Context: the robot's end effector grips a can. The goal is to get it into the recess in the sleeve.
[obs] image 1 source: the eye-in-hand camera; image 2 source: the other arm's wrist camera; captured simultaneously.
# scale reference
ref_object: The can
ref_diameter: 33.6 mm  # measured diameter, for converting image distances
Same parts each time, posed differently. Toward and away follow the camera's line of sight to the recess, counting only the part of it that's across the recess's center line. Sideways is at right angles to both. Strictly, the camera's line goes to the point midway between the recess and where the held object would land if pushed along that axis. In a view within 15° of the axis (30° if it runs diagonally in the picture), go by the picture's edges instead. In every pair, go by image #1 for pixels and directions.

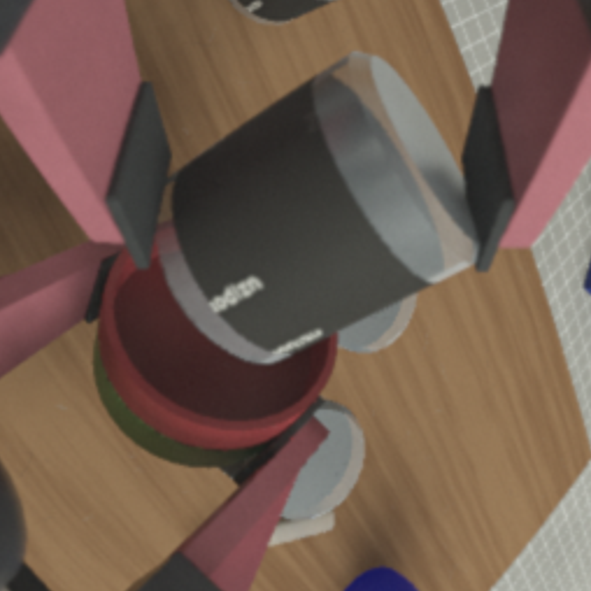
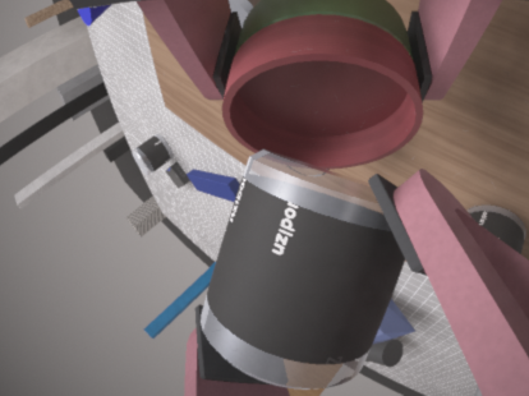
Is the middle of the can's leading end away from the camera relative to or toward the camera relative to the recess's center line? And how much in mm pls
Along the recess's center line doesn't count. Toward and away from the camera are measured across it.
1.3 mm toward
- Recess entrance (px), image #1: (226, 313)
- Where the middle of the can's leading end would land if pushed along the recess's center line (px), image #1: (203, 308)
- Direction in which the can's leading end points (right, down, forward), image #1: [-0.83, 0.46, 0.31]

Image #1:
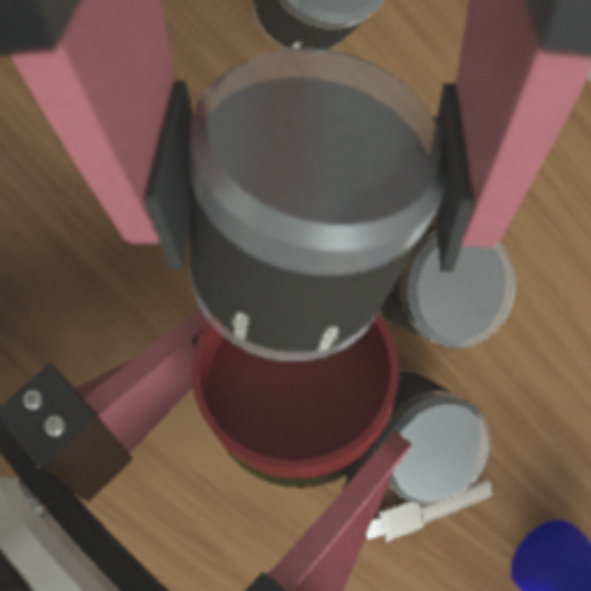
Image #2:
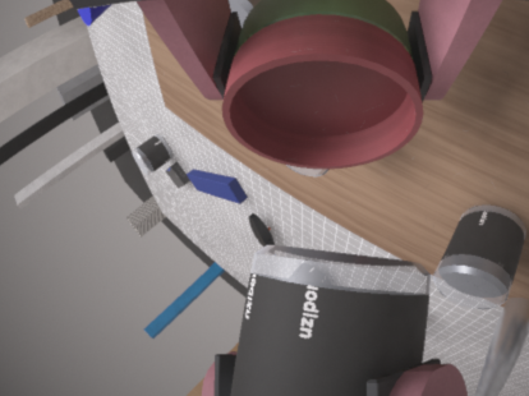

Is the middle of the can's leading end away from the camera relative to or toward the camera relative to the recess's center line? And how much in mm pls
6.3 mm away
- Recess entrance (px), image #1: (294, 366)
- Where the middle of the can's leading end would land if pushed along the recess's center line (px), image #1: (295, 338)
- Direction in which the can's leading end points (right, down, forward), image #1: [-0.24, 0.54, 0.81]

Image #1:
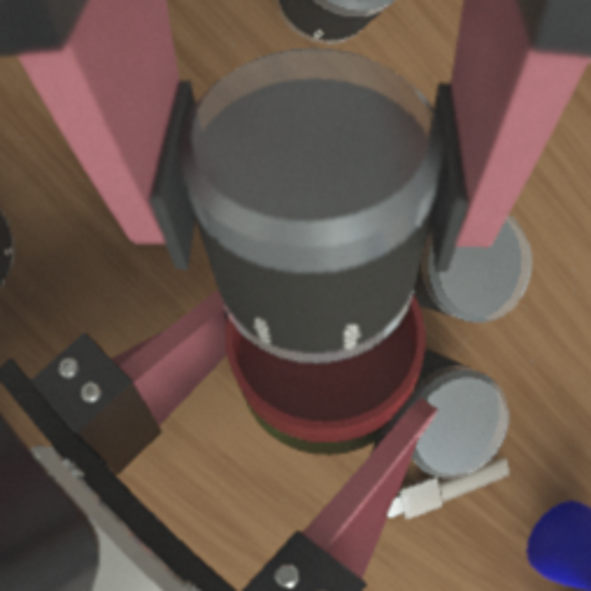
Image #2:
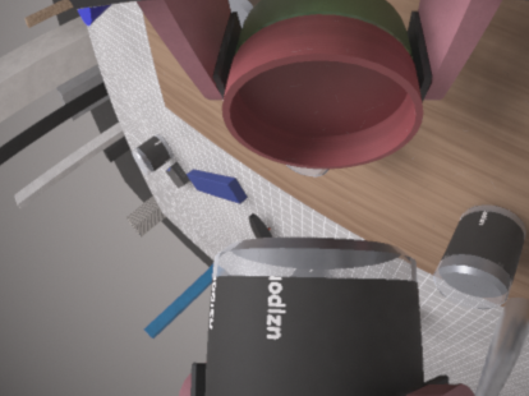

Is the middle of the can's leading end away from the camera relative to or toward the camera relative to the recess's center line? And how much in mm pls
2.4 mm toward
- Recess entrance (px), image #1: (325, 332)
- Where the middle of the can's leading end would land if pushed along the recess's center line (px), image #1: (321, 342)
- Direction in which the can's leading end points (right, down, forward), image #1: [-0.05, 0.56, 0.83]

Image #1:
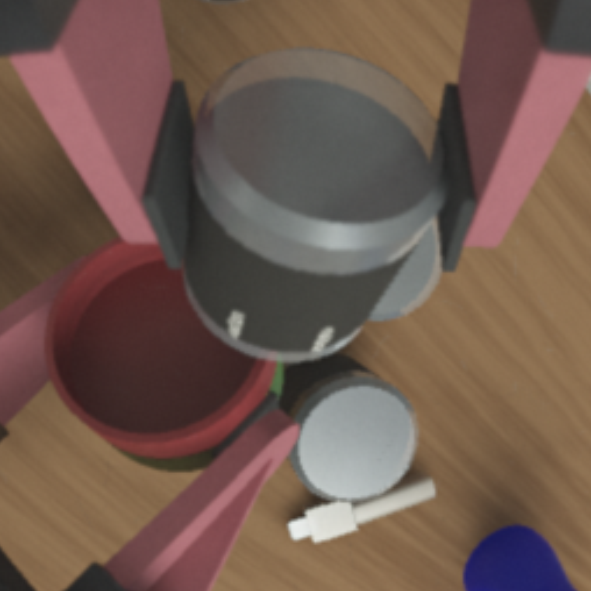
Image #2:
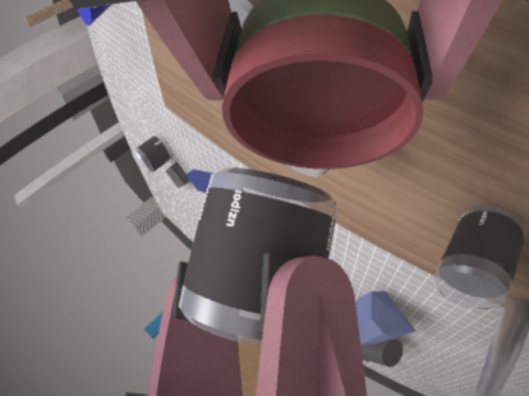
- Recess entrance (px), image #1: (154, 325)
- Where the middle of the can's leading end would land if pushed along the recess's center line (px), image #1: (281, 291)
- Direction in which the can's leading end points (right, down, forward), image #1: [-0.29, 0.55, 0.79]

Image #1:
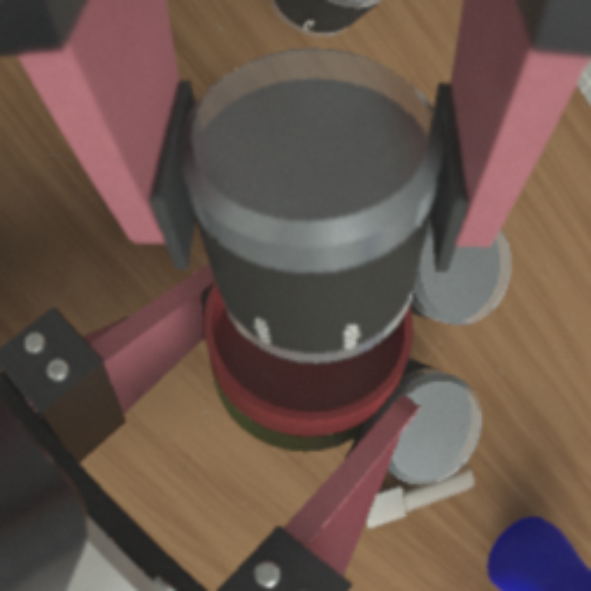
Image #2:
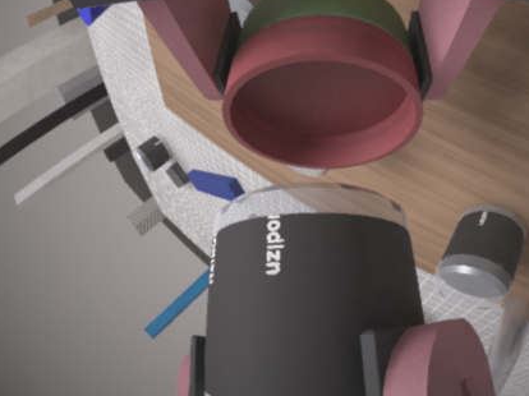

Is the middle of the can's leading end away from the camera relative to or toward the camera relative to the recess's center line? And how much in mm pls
2.9 mm toward
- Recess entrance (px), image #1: (309, 320)
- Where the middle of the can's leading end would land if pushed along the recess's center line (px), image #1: (308, 332)
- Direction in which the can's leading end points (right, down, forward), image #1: [-0.05, 0.56, 0.83]

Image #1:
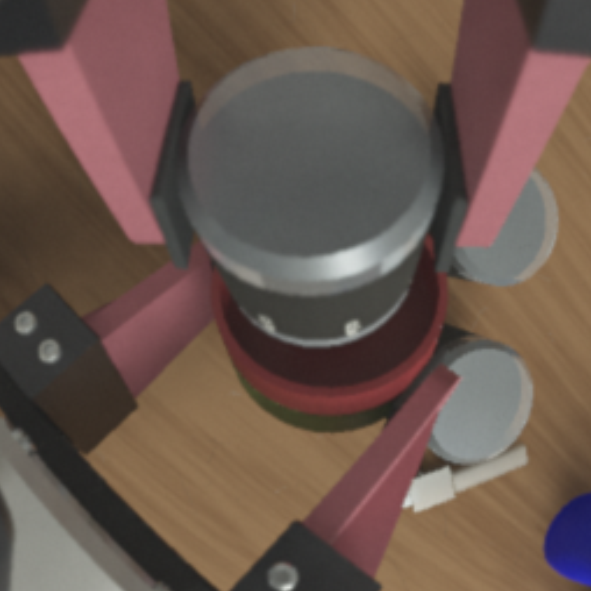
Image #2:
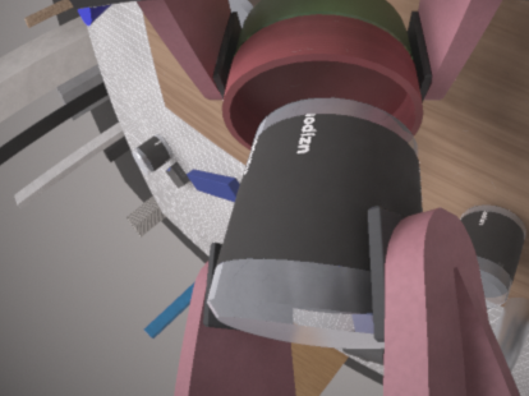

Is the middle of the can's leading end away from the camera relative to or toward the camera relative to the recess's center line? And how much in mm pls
2.6 mm away
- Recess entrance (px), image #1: (329, 283)
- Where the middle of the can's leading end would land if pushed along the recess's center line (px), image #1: (319, 270)
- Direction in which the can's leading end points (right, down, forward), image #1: [-0.04, 0.39, 0.92]
